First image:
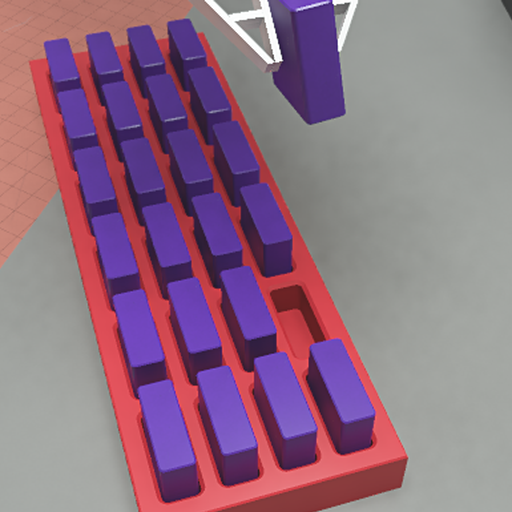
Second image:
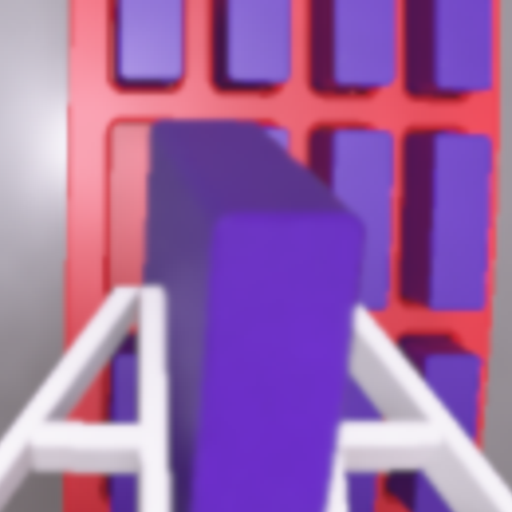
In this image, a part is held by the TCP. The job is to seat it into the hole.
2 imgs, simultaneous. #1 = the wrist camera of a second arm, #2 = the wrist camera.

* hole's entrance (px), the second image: (144, 212)
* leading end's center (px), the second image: (196, 276)
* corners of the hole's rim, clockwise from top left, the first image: (268, 288), (300, 281), (331, 349), (297, 358)
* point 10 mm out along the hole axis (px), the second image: (147, 216)
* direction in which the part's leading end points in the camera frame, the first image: [0.15, 0.78, 0.61]
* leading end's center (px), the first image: (308, 98)
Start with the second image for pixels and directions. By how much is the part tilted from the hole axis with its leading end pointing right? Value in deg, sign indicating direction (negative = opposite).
-5
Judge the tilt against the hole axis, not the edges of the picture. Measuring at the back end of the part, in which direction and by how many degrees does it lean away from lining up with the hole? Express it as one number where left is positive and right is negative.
-5°
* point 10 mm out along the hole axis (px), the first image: (300, 295)
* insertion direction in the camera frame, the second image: [0.01, -0.09, 1.00]
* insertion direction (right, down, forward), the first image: [-0.01, 0.65, 0.76]
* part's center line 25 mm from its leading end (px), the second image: (270, 419)
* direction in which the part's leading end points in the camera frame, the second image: [-0.08, -0.32, 0.94]
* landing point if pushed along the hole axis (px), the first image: (297, 317)
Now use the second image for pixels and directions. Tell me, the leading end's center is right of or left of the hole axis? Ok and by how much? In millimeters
right, 0.3 mm
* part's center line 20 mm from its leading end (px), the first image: (296, 13)
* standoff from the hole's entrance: 77.9 mm
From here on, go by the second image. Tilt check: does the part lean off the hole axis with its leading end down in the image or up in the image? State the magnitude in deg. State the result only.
up, 14°
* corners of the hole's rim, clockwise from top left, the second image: (112, 121), (178, 123), (175, 301), (109, 301)
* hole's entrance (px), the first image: (299, 318)
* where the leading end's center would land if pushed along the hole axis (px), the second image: (145, 214)
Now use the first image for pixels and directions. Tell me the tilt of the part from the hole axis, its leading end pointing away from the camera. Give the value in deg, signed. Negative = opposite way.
-11
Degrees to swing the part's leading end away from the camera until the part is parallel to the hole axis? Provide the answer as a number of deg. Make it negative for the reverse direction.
11
